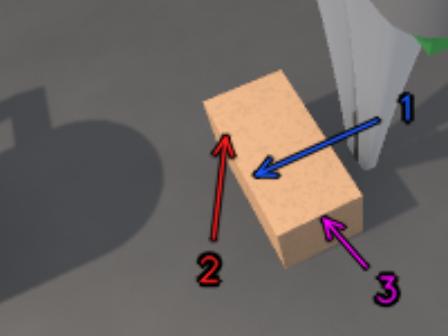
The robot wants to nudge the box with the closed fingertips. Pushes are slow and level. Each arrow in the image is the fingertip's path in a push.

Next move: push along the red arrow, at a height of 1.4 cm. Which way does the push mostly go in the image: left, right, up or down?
up

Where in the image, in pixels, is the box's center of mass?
(283, 167)

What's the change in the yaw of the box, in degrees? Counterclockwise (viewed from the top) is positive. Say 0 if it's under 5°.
-9
